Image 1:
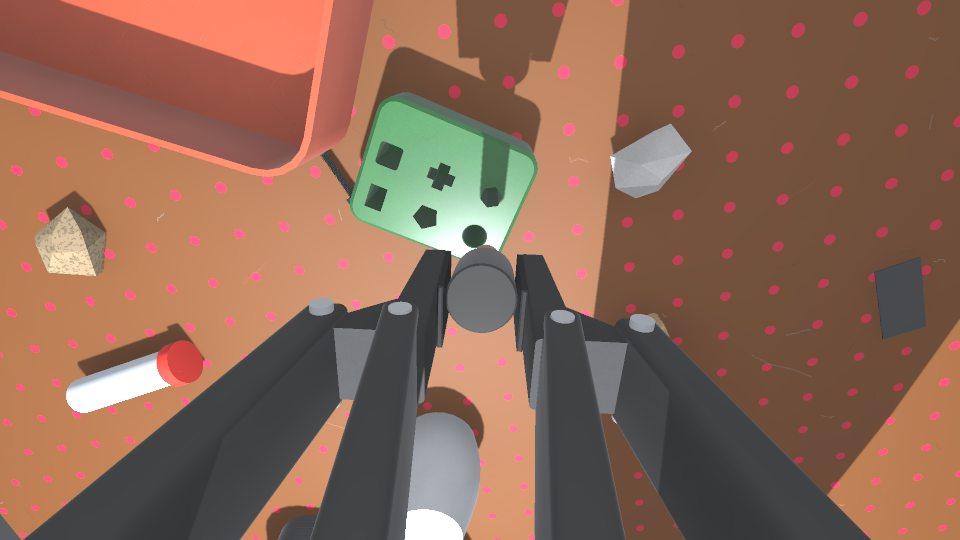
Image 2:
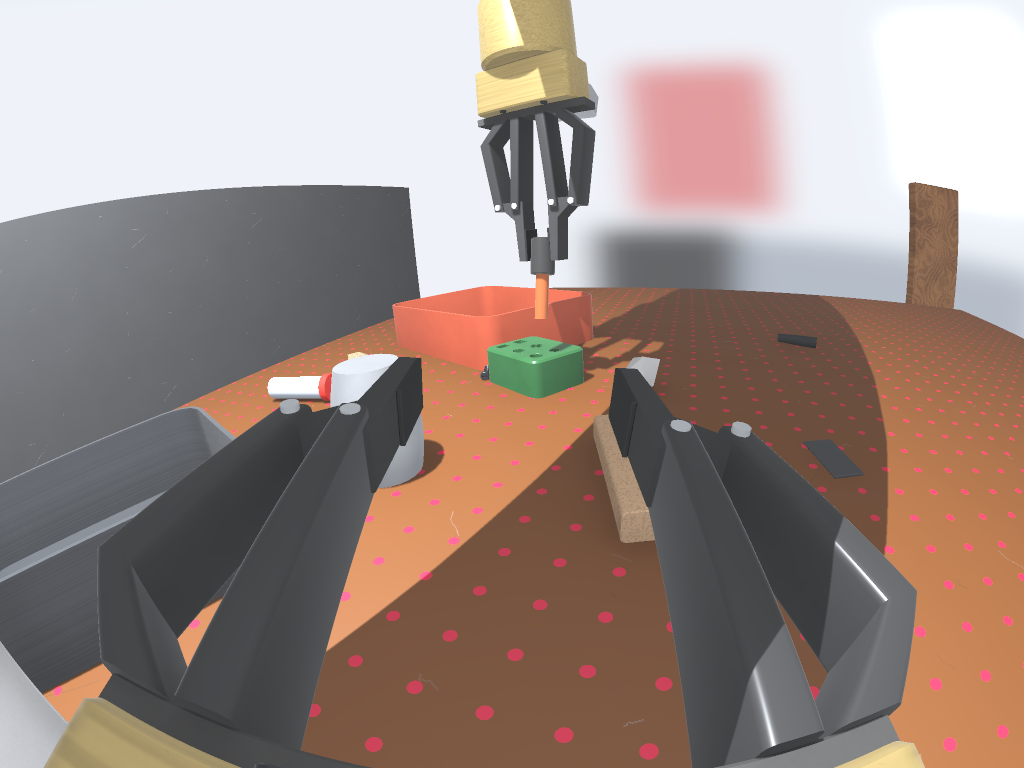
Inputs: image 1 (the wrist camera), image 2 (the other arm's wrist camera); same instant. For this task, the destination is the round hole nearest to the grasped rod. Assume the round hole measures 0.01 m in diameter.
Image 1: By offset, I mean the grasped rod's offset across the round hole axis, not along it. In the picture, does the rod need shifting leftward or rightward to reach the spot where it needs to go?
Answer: It needs shifting leftward.
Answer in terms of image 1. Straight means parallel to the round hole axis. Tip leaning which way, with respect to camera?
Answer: Away from the camera.
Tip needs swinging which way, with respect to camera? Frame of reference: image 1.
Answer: Toward the camera.
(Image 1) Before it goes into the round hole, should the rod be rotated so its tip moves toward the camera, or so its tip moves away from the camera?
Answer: It should be rotated so its tip moves toward the camera.
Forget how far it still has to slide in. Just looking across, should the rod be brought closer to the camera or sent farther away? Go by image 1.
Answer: farther away
